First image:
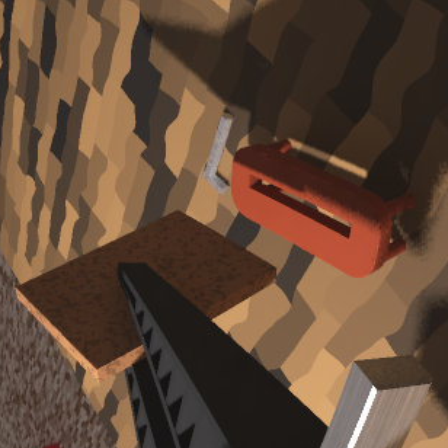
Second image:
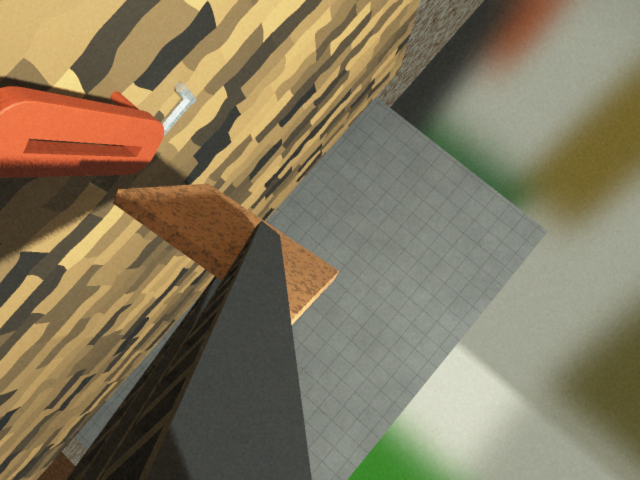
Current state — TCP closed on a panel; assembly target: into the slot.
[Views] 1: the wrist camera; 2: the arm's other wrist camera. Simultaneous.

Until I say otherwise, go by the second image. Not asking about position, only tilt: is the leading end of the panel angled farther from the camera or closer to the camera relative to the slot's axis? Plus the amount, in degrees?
farther, 4 deg

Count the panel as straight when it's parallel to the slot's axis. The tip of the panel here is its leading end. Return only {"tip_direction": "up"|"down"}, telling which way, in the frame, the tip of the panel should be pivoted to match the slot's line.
{"tip_direction": "up"}

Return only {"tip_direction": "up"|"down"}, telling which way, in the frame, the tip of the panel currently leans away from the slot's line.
{"tip_direction": "down"}
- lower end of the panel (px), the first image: (224, 242)
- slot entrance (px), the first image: (297, 204)
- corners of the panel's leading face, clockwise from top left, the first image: (178, 209), (277, 267), (276, 280), (179, 221)
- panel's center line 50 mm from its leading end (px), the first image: (101, 306)
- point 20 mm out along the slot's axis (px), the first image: (259, 218)
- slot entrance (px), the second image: (92, 149)
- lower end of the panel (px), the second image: (167, 191)
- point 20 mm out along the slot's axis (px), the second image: (129, 182)
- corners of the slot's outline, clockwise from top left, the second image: (29, 138), (142, 146), (137, 157), (22, 153)
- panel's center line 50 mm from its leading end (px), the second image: (277, 267)
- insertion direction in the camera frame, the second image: [-0.76, -0.64, 0.11]
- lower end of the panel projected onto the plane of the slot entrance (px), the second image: (104, 135)
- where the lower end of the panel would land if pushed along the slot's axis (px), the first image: (290, 217)
